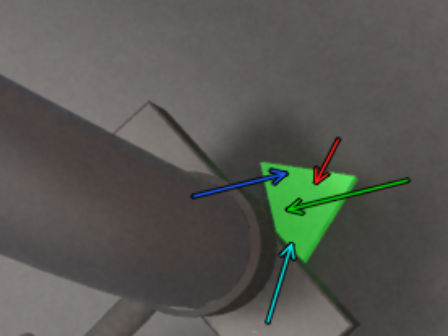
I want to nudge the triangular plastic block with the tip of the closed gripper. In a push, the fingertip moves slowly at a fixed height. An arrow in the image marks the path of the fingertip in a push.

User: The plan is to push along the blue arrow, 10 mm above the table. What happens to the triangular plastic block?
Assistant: It slides, and turns clockwise by about 25° (seen from above).
